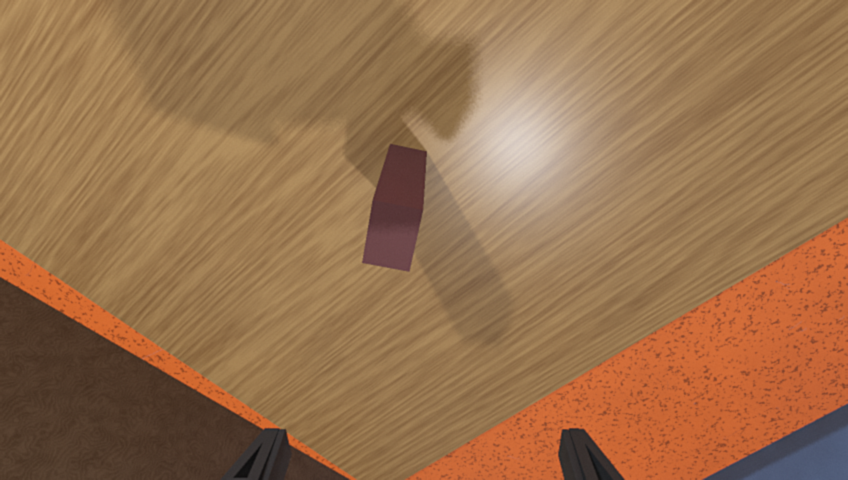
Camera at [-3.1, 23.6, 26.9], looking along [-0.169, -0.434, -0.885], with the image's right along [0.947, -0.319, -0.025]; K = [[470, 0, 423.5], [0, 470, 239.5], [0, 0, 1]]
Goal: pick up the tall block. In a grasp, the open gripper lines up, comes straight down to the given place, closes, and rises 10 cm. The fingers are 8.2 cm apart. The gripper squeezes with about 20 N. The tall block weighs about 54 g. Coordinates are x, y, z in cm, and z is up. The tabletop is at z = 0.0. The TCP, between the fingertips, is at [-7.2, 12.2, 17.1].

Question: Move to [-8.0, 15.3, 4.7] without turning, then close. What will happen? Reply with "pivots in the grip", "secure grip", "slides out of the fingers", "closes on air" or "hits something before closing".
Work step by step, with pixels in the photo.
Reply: Open fingertips: [317, 201] and [476, 199]
Their height above the table: 4.7 cm
Way in: clear.
The fingers overlap it by 3.8 cm from their tips.
Width at the pads: 2.4 cm
Once gripped, the pads press on it about 5° from head-on.
Weight: about 54 g
Center of mass: [398, 200], 0.2 cm horizontally from the middle of where it's gripped
The pads can hold that.
Answer: secure grip

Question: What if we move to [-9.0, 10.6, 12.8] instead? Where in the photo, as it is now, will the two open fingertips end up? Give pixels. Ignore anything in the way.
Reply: [297, 387] and [498, 387]

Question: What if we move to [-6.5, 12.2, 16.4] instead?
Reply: [313, 418] and [574, 418]

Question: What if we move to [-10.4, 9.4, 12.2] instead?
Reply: [283, 403] and [472, 403]

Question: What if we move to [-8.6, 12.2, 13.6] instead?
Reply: [281, 369] and [499, 369]
